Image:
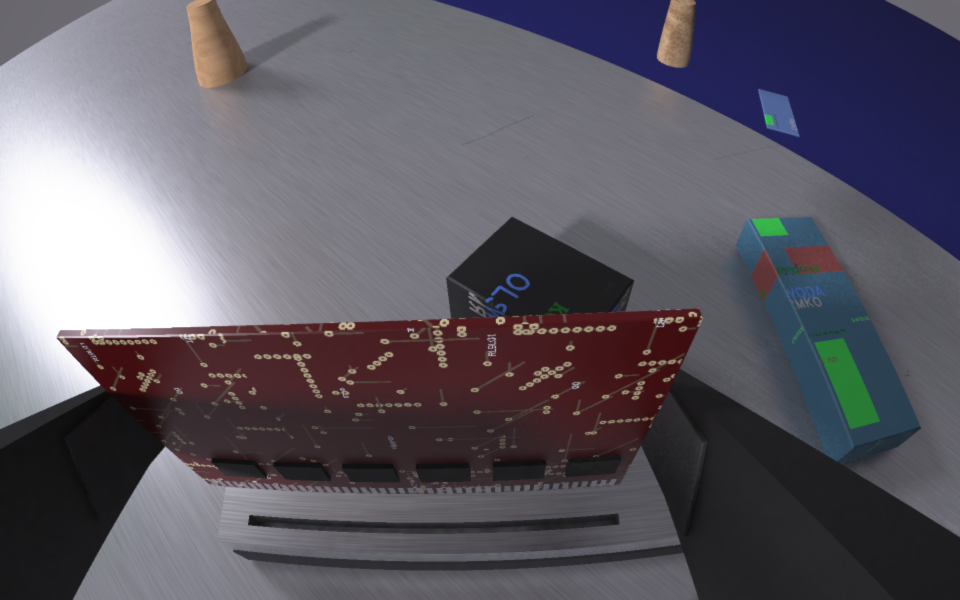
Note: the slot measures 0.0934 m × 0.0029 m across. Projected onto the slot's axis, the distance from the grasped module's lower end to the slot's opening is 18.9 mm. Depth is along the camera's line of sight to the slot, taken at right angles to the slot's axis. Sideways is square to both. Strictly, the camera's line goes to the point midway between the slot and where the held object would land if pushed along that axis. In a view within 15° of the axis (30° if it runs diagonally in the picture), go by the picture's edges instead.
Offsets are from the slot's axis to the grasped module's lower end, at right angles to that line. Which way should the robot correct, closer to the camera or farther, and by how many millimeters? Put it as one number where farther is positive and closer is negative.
-4.5 mm
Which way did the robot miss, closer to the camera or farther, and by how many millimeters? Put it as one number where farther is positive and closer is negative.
+4.5 mm
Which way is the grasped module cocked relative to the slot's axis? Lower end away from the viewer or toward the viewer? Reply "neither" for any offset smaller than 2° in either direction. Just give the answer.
neither
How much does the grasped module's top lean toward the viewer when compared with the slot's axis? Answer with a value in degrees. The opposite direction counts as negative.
-1.3
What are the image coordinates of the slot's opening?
(426, 528)
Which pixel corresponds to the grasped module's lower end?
(403, 490)
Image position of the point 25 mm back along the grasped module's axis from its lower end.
(380, 442)
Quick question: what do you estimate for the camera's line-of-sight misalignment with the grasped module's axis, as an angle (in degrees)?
21.6°
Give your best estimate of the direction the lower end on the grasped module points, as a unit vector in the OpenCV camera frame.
[0.04, 0.64, 0.77]
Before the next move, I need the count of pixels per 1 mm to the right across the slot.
4.1
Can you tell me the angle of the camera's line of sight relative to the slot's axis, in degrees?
15.7°
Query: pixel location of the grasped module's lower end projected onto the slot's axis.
(415, 506)
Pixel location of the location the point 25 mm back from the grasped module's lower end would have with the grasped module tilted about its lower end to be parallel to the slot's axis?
(380, 445)
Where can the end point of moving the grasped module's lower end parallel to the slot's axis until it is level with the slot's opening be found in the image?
(415, 514)
